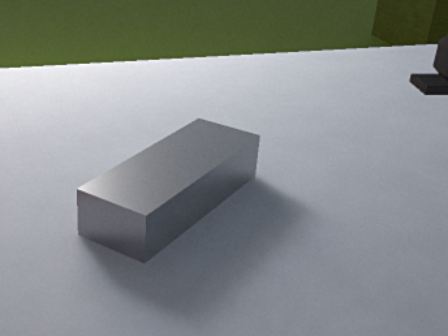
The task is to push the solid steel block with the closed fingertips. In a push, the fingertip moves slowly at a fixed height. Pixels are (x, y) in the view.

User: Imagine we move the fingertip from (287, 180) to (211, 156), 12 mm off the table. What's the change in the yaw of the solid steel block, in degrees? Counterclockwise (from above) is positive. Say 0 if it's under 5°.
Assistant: 27
